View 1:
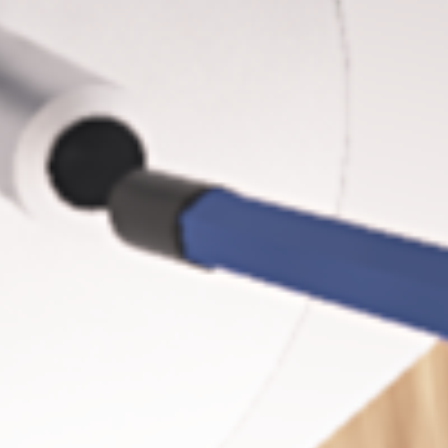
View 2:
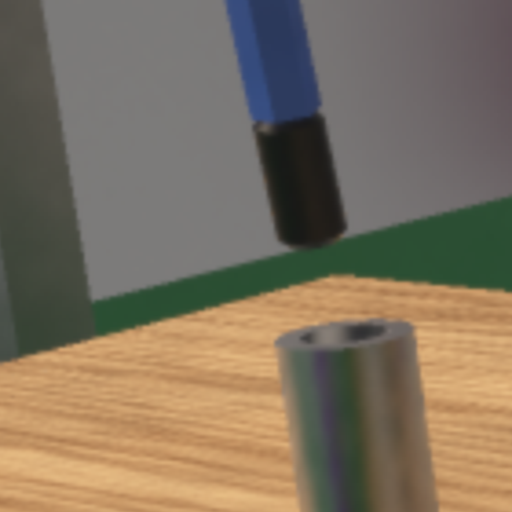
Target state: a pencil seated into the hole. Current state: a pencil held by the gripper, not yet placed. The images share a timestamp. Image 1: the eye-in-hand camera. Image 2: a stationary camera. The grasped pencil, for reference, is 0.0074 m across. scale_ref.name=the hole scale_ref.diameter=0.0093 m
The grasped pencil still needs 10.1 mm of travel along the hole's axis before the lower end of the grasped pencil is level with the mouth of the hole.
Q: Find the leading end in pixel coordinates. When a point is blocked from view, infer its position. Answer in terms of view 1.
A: (142, 208)
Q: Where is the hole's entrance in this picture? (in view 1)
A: (97, 164)
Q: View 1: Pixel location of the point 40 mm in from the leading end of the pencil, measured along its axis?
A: (384, 276)
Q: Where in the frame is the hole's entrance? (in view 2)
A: (344, 334)
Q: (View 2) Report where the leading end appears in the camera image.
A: (314, 241)
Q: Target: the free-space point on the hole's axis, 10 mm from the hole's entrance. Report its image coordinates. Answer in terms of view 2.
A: (331, 242)
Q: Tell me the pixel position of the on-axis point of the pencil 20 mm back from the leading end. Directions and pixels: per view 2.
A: (275, 59)
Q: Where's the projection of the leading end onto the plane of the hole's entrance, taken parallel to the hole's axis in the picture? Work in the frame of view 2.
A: (327, 333)
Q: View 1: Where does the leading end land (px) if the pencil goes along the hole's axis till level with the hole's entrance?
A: (106, 185)
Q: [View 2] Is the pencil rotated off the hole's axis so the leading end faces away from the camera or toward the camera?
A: Away
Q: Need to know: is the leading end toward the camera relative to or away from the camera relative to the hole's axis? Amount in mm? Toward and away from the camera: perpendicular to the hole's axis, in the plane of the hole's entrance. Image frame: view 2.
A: Away, 1 mm
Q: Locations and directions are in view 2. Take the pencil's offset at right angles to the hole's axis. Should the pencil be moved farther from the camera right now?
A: No
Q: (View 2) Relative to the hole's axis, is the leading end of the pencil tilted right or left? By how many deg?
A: Right, 4°
